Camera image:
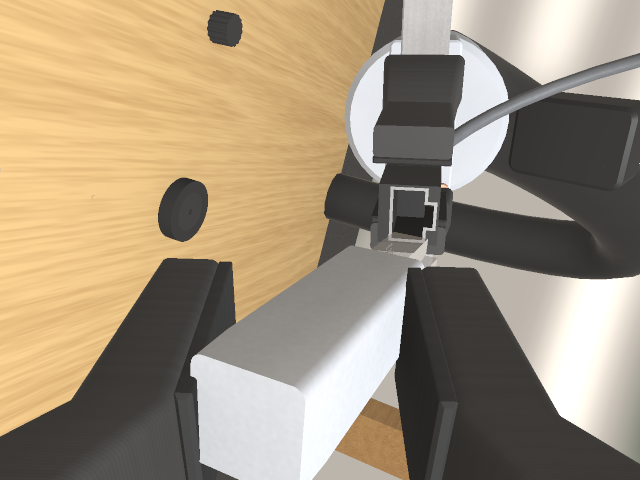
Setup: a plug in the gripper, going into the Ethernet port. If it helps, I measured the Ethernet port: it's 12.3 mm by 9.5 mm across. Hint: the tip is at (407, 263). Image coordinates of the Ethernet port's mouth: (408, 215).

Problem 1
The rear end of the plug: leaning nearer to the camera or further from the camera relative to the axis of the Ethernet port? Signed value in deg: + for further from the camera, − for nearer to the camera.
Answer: -6
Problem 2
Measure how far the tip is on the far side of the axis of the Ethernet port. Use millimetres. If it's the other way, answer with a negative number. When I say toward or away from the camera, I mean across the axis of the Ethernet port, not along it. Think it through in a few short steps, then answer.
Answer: Tip at (407, 263), Ethernet port at (408, 215)
Gap along the axis ≈ 27.4 mm
Pushed straight in, it lands at (414, 213)
Its miss has a component of 2.9 px nearer to the camera
Scale that way ≈ 3.98 px/mm
Offset = 2.9 / 3.98 = 0.7 mm
Answer: -0.7
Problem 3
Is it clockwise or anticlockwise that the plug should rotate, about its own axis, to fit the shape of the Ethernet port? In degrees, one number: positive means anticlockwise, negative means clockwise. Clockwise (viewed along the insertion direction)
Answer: 3
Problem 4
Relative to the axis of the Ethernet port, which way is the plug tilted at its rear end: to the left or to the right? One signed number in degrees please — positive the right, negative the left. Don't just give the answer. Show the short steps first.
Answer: Tip at (407, 263)
50 mm back along its center line: (274, 396)
If it were straight, that would be at (377, 466)
The difference has a component of 112.2 px to the left
At about 9.23 px/mm, that's 112.2 / 9.23 = 12.2 mm
Its rear end leans asin(12.2 / 50) = 14° that way, so its tip points to the right
Answer: -14
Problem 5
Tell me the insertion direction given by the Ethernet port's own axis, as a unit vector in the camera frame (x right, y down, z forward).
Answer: [0.21, -0.39, 0.89]
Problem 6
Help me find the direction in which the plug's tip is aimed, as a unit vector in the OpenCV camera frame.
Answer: [0.43, -0.25, 0.87]
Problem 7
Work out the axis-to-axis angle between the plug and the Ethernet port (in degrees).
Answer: 15
